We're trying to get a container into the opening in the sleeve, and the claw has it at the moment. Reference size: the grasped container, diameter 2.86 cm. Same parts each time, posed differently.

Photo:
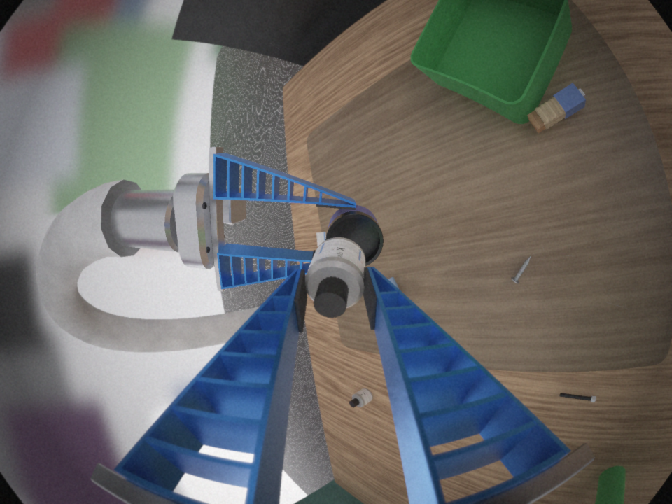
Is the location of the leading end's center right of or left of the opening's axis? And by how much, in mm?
Left, 9 mm
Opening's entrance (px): [354, 242]

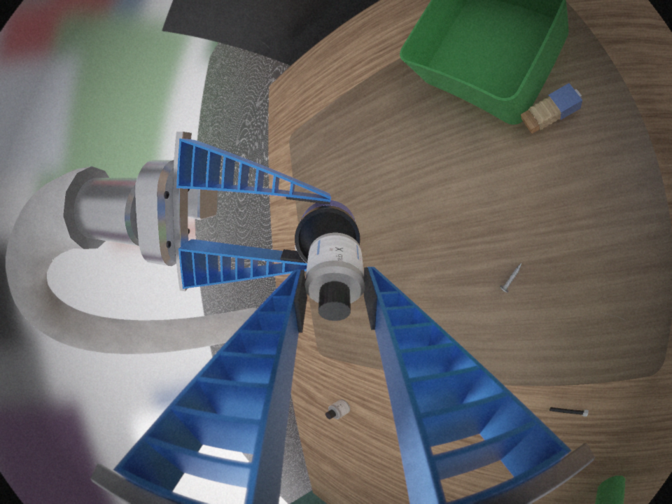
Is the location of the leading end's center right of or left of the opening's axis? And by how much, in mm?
Right, 5 mm
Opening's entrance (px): [327, 240]

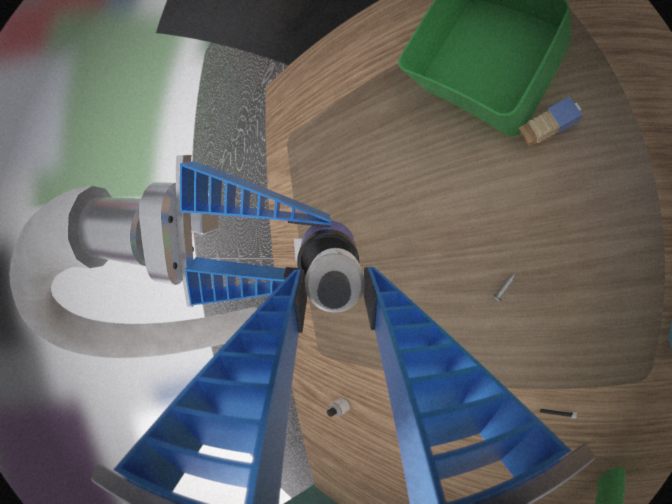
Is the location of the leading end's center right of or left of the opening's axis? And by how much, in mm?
Right, 4 mm
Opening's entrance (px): [328, 263]

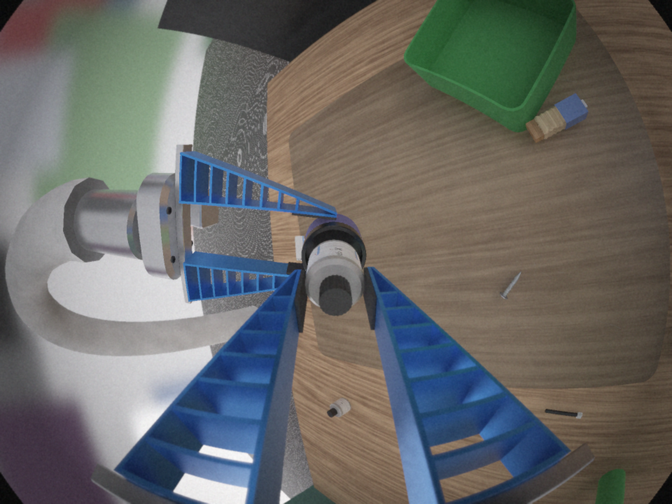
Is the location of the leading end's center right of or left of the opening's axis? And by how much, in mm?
0 mm
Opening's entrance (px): [333, 257]

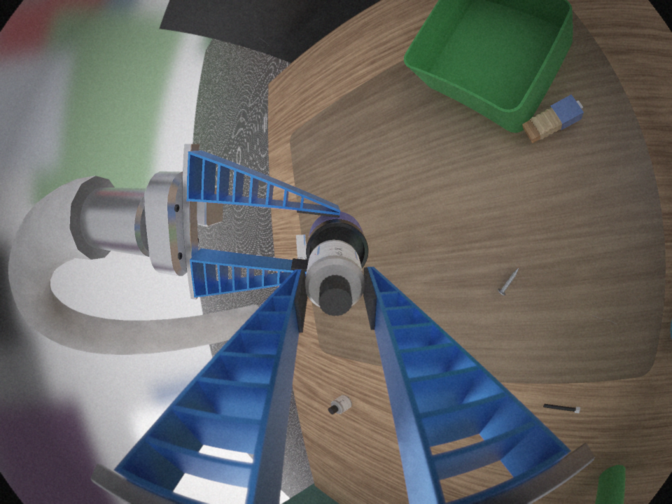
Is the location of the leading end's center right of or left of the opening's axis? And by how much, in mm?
Left, 2 mm
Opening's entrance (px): [337, 253]

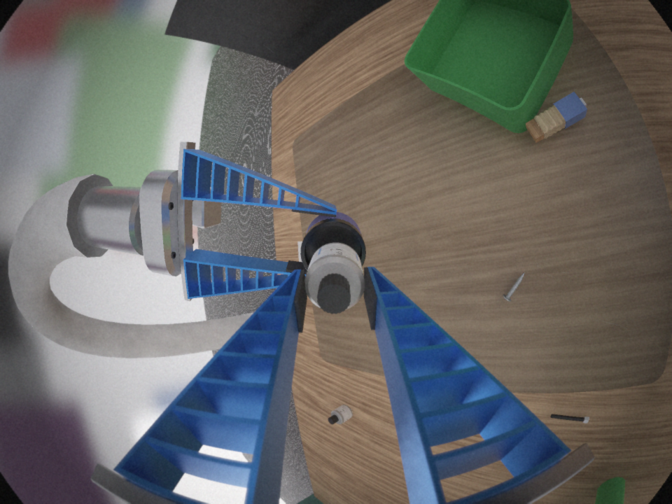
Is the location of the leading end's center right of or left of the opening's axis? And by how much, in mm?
Right, 2 mm
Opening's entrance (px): [333, 253]

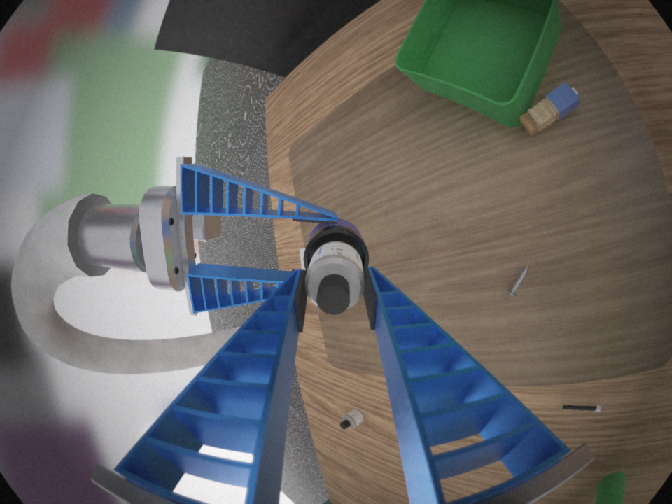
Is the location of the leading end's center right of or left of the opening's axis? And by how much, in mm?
0 mm
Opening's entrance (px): [336, 260]

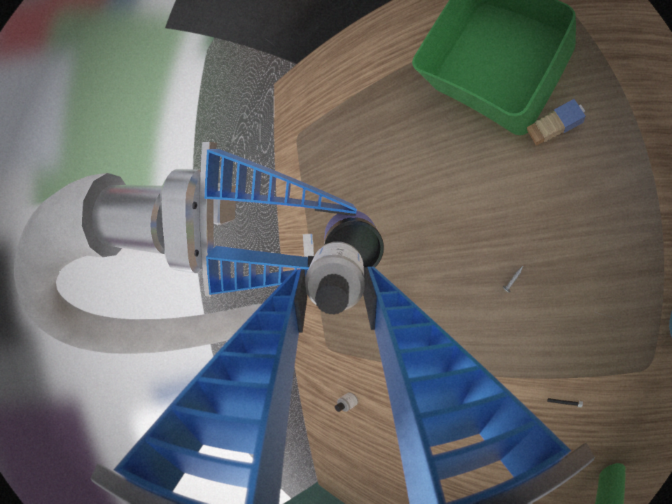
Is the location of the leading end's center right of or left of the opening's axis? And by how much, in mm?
Left, 11 mm
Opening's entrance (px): [354, 250]
